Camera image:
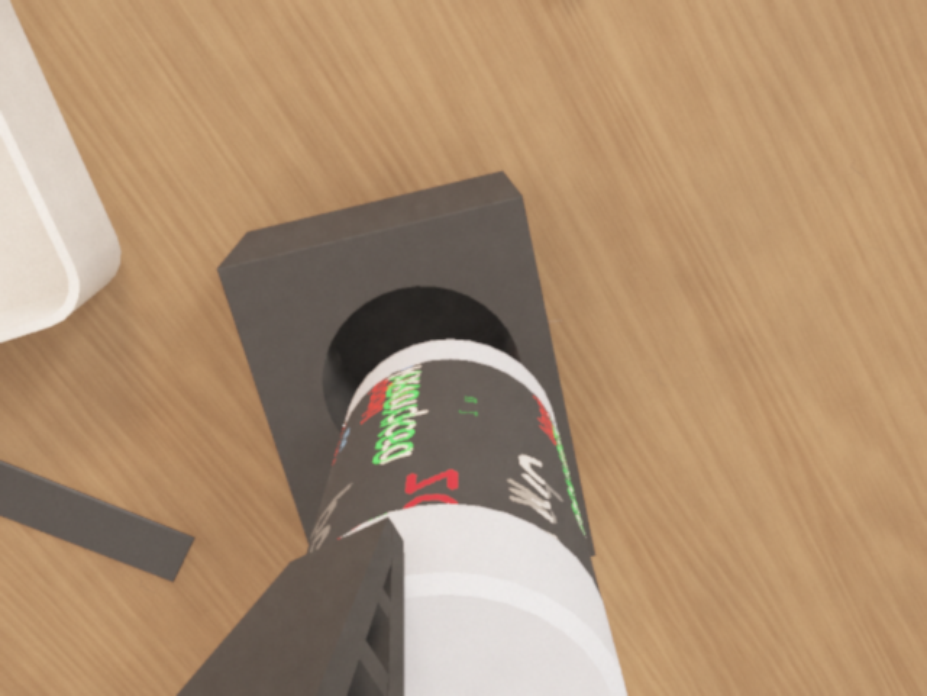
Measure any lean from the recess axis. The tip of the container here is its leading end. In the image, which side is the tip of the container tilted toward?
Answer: Right
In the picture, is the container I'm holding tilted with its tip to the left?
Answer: No
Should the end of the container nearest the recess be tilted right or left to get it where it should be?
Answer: left
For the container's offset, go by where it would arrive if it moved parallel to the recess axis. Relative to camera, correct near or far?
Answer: Near
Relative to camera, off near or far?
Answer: Far
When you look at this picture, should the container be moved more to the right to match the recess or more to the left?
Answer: left
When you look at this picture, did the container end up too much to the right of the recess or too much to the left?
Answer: right
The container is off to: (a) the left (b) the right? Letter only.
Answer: b
